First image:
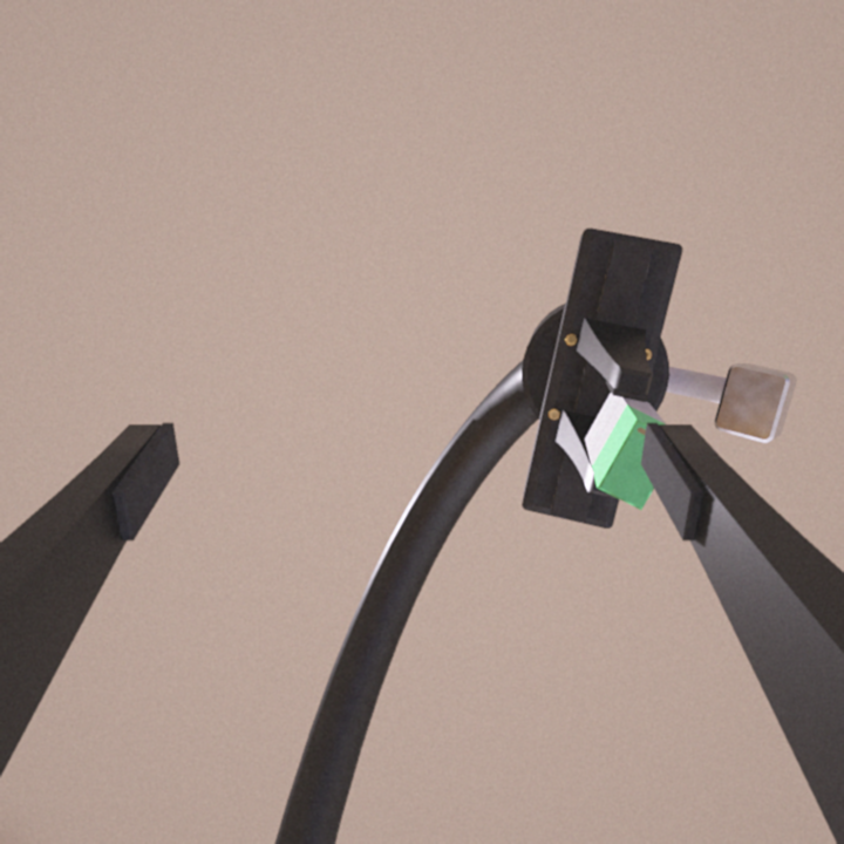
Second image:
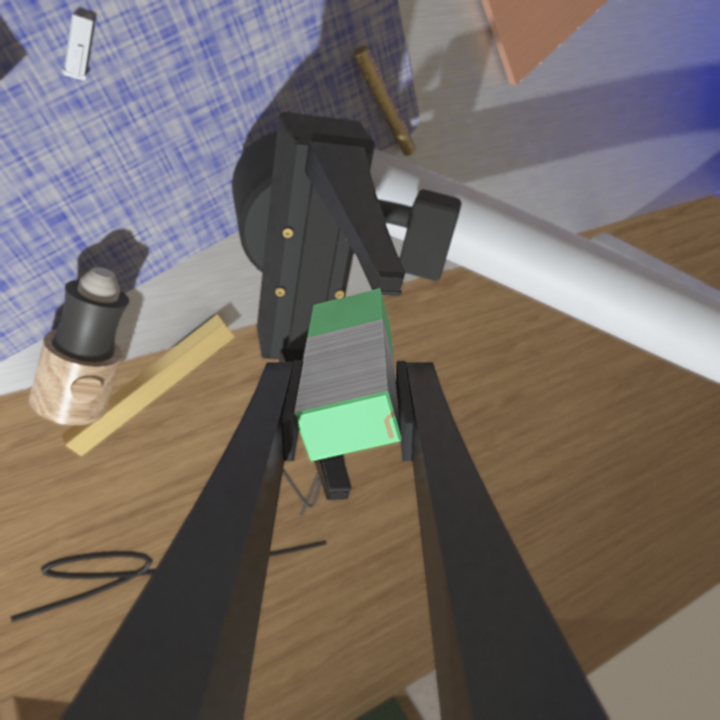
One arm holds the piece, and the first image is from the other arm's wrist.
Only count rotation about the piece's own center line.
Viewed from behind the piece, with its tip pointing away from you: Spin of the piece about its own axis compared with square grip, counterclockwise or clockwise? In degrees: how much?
counterclockwise, 15°
